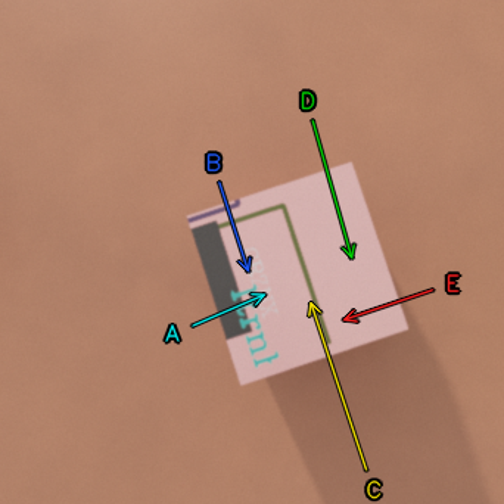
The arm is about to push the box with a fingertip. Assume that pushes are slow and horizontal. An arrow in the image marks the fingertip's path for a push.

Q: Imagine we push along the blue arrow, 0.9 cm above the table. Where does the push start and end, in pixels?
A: From [219, 182] to [248, 270]

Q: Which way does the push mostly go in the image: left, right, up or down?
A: down

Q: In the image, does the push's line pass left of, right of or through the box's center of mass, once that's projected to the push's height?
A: Left of it

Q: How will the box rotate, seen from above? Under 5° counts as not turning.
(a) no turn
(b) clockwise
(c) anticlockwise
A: c
